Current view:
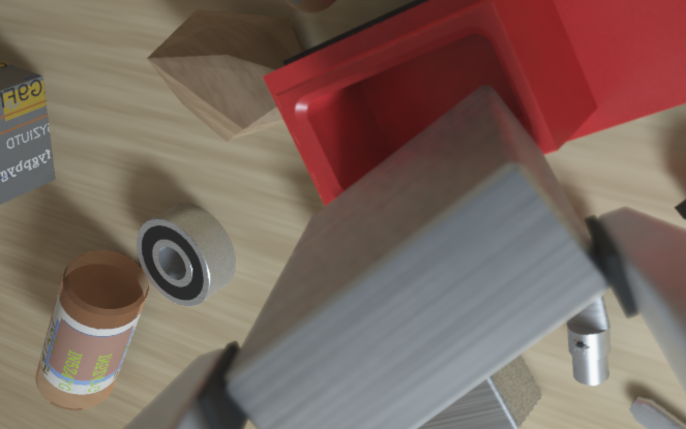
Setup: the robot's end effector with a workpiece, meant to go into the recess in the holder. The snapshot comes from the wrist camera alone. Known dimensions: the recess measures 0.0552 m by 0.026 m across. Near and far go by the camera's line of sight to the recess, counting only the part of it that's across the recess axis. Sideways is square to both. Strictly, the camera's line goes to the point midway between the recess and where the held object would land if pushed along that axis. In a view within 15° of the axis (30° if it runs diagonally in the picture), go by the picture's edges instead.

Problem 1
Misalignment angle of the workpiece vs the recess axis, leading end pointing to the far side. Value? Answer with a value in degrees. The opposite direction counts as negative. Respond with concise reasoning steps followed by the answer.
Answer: Leading end at (426, 189)
50 mm back along its center line: (420, 258)
If it were straight, that would be at (304, 293)
The difference has a component of 93.4 px to the near side
At about 4.39 px/mm, that's 93.4 / 4.39 = 21.3 mm
Its back end leans asin(21.3 / 50) = 25° that way, so its leading end points to the far side
Answer: 25
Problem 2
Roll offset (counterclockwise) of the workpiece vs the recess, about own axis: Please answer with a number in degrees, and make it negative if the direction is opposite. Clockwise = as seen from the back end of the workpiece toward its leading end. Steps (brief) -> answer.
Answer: Across its leading end, its midline runs from (340, 255) to (514, 122)
Matched to the recess, that would run from (326, 233) to (527, 144)
So it's rolled about 14° counterclockwise
Answer: 14
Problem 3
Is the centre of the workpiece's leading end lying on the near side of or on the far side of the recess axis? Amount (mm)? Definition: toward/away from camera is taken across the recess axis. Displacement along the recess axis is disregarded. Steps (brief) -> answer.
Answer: Leading end at (426, 189), recess at (406, 121)
Gap along the axis ≈ 12.9 mm
Pushed straight in, it lands at (449, 169)
Its miss has a component of 5.5 px to the near side
Scale that way ≈ 3.57 px/mm
Offset = 5.5 / 3.57 = 1.5 mm
Answer: 1.5 mm to the near side
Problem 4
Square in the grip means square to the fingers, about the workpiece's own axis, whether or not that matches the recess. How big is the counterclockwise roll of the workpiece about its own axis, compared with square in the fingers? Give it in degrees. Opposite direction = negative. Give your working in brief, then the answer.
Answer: Across its leading end, its midline runs from (340, 255) to (514, 122)
Square in the fingers, that would run from (323, 226) to (530, 152)
So it's rolled about 18° counterclockwise
Answer: 18
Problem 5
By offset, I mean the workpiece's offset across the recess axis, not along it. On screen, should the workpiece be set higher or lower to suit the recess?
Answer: higher
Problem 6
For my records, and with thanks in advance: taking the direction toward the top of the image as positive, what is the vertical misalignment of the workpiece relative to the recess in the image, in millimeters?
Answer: -15.2 mm
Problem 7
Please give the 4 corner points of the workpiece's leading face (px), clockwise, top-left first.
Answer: (311, 220), (486, 86), (542, 158), (368, 288)
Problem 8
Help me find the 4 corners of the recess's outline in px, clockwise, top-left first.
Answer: (297, 107), (482, 30), (528, 137), (341, 200)
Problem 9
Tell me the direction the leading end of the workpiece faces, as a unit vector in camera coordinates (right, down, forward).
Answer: [0.01, -0.20, 0.98]
